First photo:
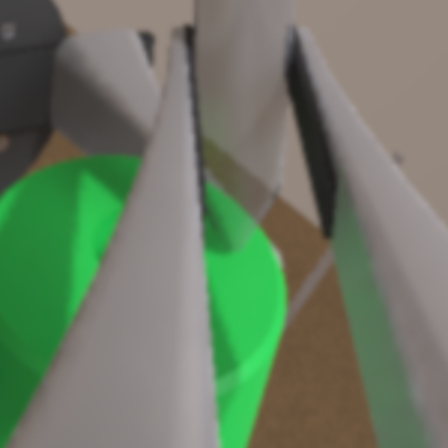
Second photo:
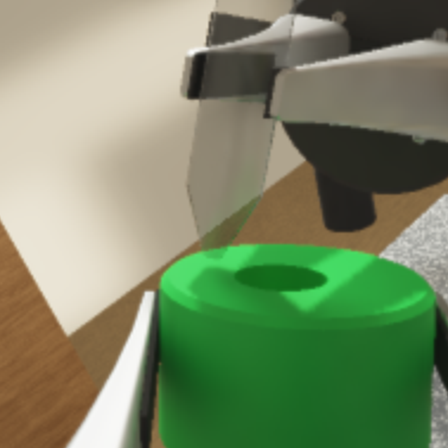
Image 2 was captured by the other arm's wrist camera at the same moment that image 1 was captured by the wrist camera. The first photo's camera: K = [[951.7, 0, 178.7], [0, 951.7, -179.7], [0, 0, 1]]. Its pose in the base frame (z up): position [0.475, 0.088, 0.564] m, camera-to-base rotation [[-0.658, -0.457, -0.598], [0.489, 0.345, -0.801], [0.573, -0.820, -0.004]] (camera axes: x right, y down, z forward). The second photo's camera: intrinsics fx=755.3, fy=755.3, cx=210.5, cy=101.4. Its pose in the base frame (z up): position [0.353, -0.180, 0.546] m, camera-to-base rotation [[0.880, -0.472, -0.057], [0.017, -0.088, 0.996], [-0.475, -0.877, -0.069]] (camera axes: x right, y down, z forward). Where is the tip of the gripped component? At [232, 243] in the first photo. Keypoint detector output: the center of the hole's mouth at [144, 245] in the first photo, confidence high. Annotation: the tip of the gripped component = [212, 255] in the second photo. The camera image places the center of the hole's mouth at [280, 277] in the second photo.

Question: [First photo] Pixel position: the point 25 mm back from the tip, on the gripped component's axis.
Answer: [237, 129]
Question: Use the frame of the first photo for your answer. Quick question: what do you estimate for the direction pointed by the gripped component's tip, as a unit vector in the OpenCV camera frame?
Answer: [-0.02, 0.94, 0.33]
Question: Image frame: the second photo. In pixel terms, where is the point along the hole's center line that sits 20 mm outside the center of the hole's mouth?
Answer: [283, 181]
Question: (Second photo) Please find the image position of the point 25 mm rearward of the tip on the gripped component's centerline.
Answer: [231, 143]
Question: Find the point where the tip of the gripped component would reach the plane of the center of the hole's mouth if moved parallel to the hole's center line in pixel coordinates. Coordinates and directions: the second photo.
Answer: [212, 266]
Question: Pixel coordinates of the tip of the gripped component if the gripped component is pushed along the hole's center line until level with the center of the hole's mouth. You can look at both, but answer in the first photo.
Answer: [229, 253]
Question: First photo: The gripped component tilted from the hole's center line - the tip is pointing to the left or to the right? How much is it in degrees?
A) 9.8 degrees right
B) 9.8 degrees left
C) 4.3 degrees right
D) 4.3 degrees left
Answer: A
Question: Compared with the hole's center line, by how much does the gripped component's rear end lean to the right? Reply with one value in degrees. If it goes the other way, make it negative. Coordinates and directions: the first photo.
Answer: -9.8
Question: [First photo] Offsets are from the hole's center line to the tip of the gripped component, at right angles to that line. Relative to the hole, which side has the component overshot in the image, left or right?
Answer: Right
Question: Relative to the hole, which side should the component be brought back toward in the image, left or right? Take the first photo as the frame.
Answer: Left
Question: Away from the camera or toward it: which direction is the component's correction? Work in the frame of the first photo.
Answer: Toward the camera.
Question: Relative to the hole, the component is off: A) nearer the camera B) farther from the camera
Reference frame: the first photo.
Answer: B
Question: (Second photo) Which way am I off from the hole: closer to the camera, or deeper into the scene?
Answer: Deeper into the scene.
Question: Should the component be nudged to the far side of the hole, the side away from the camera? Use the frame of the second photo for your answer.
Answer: No
